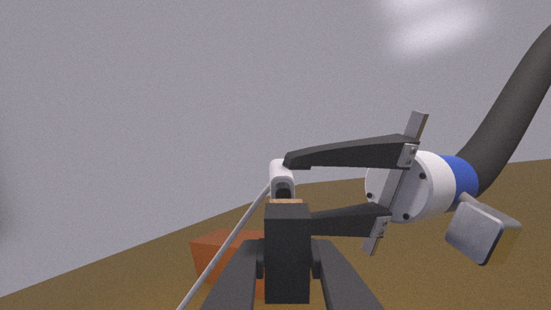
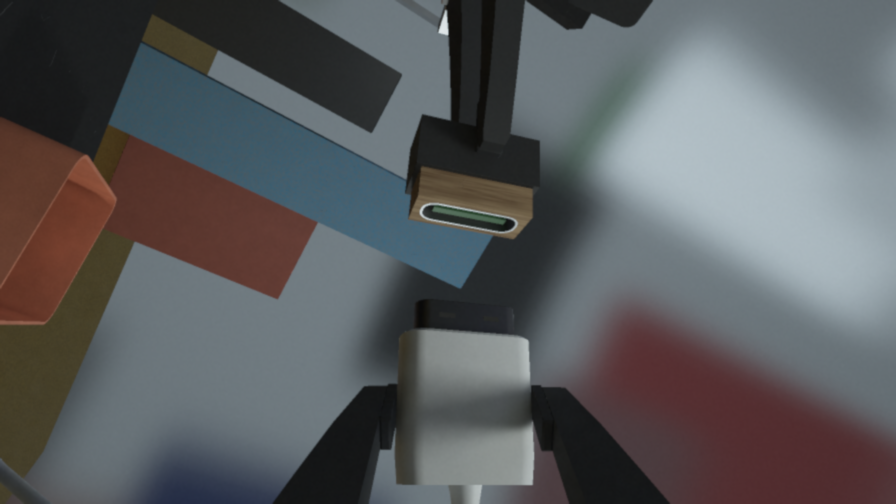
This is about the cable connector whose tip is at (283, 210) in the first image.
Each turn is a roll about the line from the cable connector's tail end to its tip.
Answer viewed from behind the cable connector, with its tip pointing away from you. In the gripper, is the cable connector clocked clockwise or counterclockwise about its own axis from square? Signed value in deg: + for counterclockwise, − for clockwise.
-17

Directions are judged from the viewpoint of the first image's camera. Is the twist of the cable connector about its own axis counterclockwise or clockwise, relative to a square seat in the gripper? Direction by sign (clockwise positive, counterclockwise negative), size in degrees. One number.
-17

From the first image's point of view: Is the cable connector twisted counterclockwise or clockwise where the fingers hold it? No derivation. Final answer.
Counterclockwise

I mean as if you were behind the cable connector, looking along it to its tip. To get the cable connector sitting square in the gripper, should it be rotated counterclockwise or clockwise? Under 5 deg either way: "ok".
Counterclockwise
